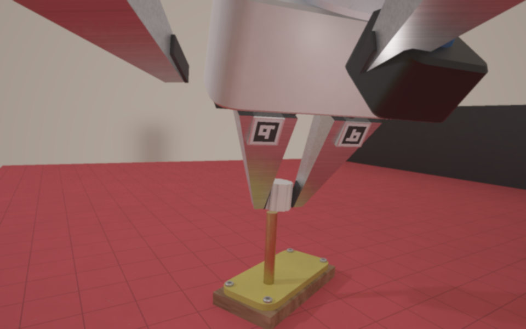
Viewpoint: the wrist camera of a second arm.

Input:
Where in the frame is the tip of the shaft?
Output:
(272, 212)
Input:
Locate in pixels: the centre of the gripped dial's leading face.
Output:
(275, 207)
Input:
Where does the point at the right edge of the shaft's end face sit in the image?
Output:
(277, 212)
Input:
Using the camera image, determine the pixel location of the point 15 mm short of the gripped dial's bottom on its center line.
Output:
(278, 185)
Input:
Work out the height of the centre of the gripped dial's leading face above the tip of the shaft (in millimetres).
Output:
4.7 mm
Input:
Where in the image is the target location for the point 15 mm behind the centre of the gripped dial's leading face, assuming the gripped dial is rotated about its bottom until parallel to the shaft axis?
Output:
(276, 185)
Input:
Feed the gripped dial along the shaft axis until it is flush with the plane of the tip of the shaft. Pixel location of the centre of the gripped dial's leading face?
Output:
(275, 213)
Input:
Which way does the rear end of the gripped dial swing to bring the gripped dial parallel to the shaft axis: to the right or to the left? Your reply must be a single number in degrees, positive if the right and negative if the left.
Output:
-3
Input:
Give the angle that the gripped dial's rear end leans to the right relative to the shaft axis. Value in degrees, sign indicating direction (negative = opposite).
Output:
3
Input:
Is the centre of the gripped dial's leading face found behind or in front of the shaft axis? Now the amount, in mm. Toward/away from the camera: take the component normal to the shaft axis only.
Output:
Unclear from this view: somewhere between 9.0 mm in front and 3.0 mm behind. I'd look again from closer, or from another side.
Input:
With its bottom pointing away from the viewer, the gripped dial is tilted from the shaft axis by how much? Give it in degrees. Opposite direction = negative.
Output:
2
